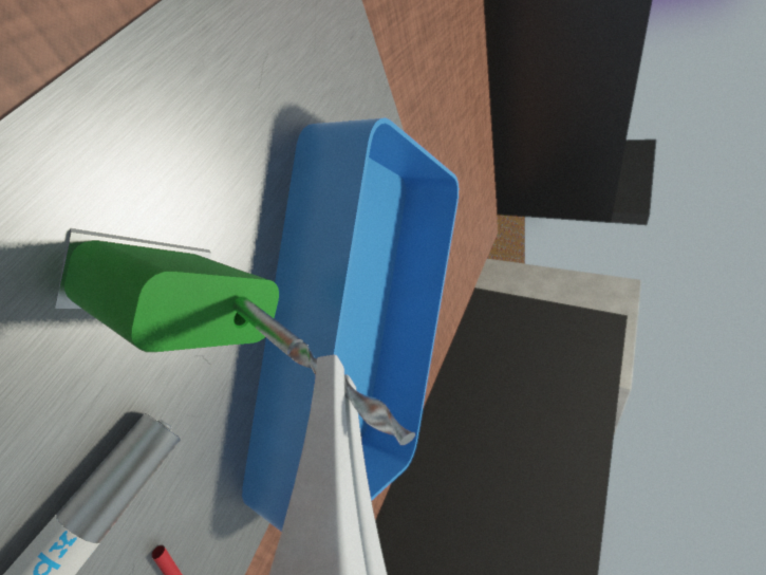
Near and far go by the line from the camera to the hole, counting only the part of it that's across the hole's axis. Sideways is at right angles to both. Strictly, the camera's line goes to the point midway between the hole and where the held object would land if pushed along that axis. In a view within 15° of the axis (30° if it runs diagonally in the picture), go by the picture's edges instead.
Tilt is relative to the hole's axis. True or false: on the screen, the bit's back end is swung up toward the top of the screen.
False
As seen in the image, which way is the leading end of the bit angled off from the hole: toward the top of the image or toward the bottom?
top
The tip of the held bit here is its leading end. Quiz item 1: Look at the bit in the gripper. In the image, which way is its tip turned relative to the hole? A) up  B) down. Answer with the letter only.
A
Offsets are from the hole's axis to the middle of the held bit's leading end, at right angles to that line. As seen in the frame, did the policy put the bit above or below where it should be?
Above
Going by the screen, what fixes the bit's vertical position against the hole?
Bring it lower
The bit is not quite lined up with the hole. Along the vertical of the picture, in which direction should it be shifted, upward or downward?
Downward
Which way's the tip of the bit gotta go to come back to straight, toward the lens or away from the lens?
Toward
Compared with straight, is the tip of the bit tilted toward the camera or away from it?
The tip is tilted 5° away from the camera.
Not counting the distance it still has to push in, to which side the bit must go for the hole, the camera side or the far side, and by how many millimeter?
To the far side, 5 mm.
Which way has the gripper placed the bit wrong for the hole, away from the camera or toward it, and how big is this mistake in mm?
Toward the camera, 5 mm.
